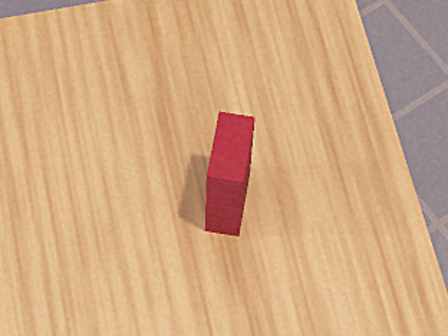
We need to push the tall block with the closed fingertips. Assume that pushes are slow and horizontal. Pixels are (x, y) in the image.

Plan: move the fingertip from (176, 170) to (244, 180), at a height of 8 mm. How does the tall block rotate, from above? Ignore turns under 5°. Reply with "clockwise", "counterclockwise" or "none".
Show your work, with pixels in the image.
In the image, it goes mostly right.
The center of mass is at (229, 175). Projected to the push's height, it's at (228, 196).
The push's line passes above the center of mass.
Pushing right, above the center of mass, turns it clockwise.
Answer: clockwise
